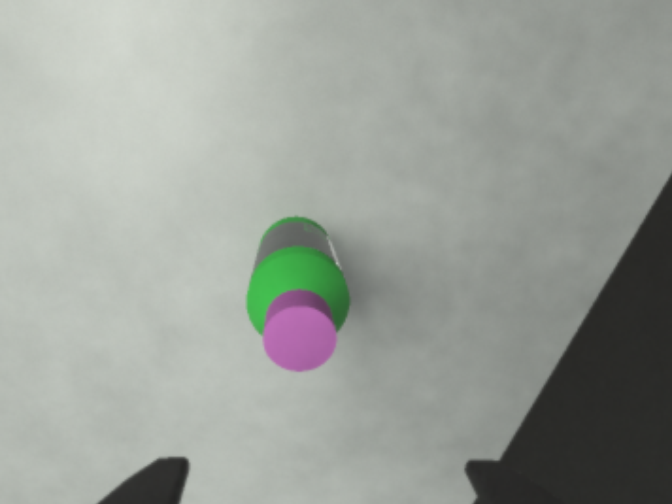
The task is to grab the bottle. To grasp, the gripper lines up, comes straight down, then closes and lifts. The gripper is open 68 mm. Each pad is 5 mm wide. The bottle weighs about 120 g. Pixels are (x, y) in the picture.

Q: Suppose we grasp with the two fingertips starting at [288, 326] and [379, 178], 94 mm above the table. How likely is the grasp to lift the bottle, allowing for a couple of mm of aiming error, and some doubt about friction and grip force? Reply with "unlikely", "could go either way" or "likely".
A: unlikely
